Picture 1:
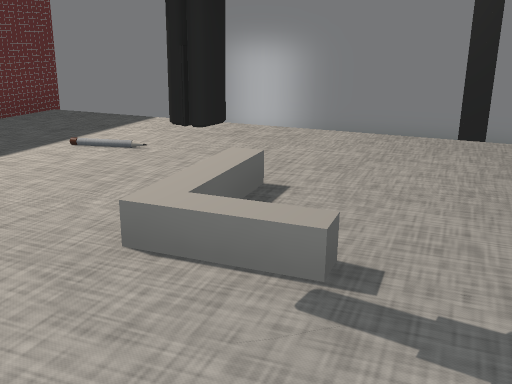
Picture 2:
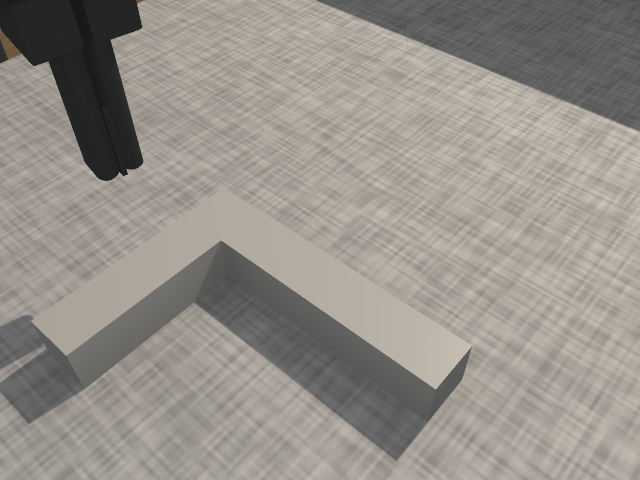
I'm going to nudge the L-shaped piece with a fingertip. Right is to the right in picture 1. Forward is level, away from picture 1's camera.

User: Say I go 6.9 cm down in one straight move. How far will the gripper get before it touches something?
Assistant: About 5.0 cm
